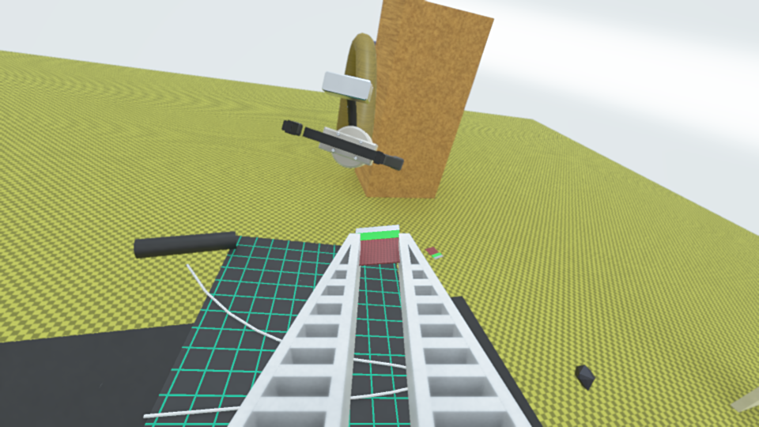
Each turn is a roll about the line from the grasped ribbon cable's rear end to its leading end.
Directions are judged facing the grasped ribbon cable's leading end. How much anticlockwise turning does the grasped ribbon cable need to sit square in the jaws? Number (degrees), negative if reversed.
6
